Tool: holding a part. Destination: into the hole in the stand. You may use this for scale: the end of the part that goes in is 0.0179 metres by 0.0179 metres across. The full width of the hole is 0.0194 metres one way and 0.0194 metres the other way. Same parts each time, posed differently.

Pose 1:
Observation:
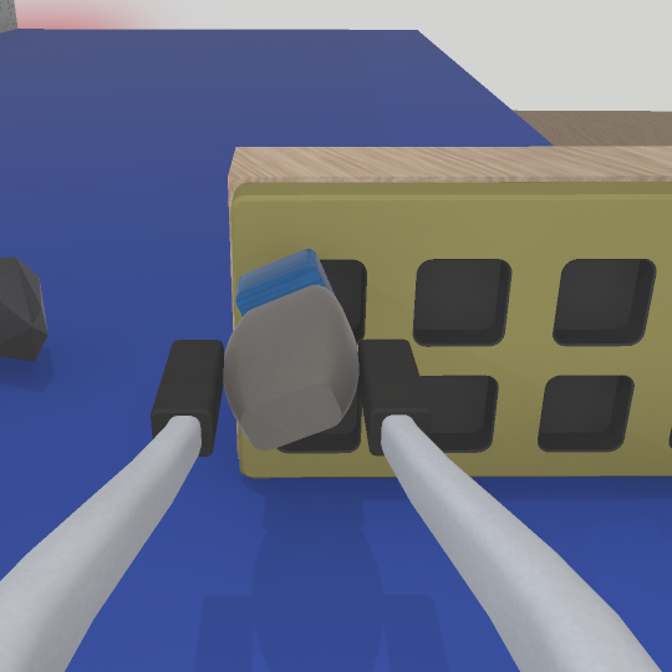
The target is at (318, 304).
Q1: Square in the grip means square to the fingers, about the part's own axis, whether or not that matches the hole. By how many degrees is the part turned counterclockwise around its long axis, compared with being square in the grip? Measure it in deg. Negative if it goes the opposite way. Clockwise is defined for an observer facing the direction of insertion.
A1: 23
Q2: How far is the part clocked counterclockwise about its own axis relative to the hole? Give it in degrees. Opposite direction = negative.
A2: 23
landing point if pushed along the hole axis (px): (290, 295)

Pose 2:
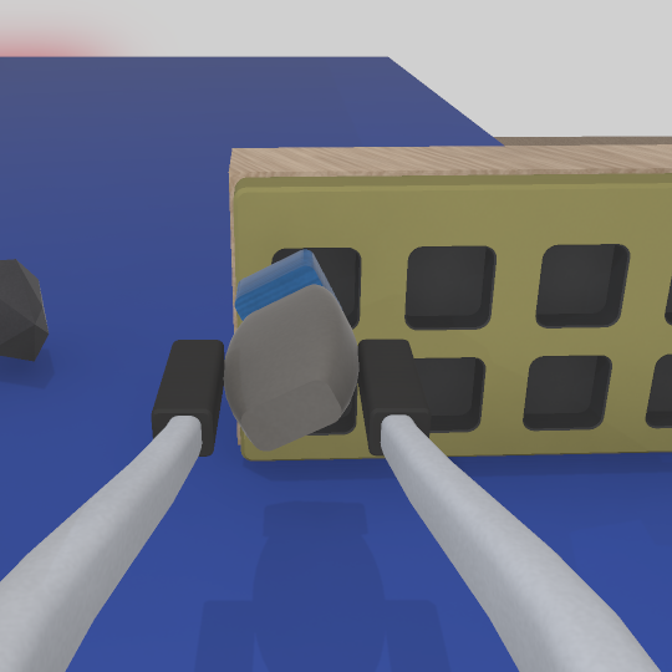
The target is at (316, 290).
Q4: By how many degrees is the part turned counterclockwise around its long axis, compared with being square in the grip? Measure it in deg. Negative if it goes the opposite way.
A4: 27
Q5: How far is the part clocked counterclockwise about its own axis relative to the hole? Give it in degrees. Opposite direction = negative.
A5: 27
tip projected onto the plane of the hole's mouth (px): (288, 281)

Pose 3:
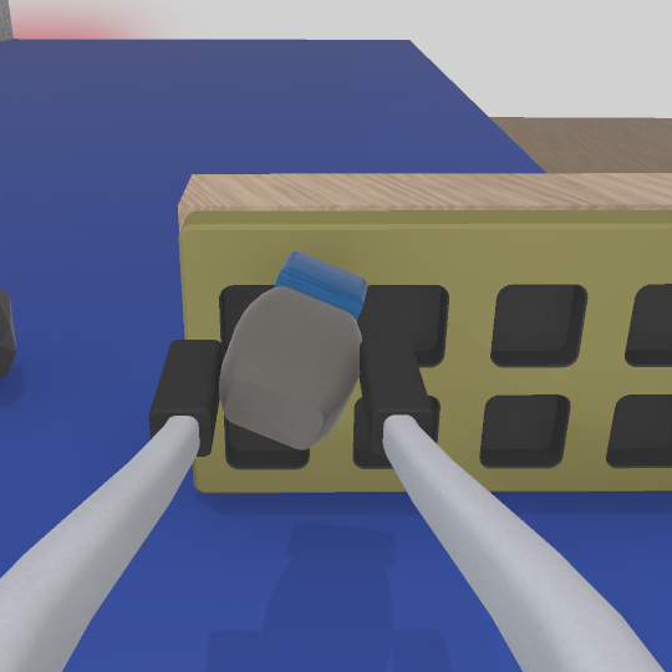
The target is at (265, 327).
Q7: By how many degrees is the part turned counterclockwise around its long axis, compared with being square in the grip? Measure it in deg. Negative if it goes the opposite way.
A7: -20
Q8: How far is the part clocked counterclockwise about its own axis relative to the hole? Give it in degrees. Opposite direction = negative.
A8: -20
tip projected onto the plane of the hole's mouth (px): (315, 289)
